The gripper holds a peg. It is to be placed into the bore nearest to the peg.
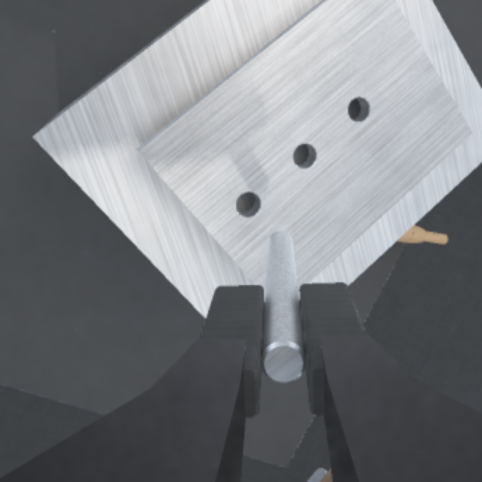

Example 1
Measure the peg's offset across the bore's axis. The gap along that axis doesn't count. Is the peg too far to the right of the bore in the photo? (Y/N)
Y
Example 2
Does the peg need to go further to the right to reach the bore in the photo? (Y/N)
N
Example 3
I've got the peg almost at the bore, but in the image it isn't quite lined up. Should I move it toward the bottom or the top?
top
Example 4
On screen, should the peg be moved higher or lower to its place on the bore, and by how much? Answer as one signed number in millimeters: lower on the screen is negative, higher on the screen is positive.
+4.3 mm
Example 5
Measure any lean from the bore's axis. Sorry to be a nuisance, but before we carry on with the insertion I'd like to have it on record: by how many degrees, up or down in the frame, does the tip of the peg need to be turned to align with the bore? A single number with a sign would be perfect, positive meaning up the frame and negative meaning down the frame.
+2°
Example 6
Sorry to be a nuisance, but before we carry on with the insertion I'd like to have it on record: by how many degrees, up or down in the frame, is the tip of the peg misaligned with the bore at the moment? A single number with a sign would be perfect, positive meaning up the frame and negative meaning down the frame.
-2°
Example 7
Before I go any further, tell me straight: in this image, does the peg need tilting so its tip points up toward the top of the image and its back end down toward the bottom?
Yes
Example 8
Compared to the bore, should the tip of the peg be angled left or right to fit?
Left.
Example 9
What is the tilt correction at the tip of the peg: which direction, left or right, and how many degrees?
Left, 18°
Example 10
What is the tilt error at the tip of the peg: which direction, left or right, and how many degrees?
Right, 18°
